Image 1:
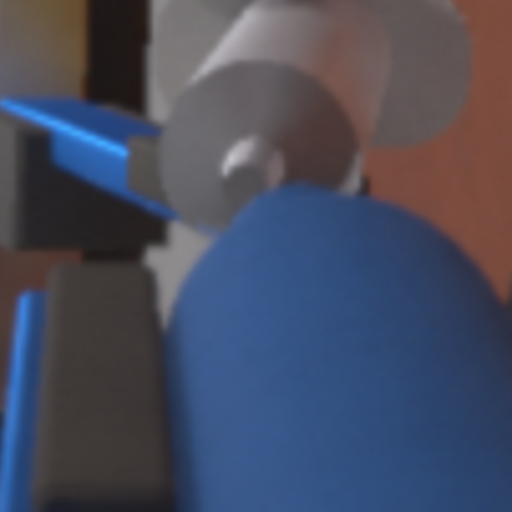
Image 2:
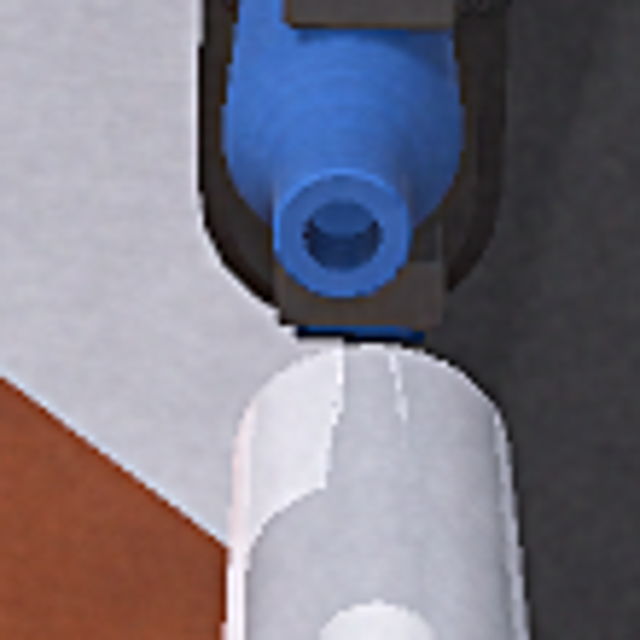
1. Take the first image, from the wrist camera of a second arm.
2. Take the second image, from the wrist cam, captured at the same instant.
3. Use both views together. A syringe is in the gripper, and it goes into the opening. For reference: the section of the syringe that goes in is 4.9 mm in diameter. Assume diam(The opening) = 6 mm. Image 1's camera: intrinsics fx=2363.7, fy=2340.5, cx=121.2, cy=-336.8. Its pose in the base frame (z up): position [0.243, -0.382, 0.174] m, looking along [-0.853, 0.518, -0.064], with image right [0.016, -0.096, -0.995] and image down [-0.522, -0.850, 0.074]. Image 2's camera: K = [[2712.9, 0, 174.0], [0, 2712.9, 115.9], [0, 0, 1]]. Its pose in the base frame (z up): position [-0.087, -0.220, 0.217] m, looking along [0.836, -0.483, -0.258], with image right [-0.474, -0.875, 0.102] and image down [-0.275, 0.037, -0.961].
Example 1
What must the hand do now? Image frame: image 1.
Swing the syringe's rear end 9.0° to the left and 3.6° nearer to the camera, pivoting on its tip. Shift the syringe 2 mm to the right and 1 mm nearer to the camera. Then push it straight in.
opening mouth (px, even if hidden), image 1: [300, 260]
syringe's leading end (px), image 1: [245, 186]
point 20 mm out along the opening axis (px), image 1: [278, 194]
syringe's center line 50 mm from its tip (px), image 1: [297, 84]
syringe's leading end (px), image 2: [368, 367]
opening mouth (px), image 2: [342, 236]
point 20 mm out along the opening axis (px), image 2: [341, 334]
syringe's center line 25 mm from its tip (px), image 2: [374, 596]
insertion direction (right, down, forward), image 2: [0.06, -0.31, 0.95]
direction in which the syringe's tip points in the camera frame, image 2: [0.05, -0.46, 0.89]
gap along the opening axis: 30 mm
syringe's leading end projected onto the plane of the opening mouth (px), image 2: [365, 213]
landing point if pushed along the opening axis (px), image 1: [272, 285]
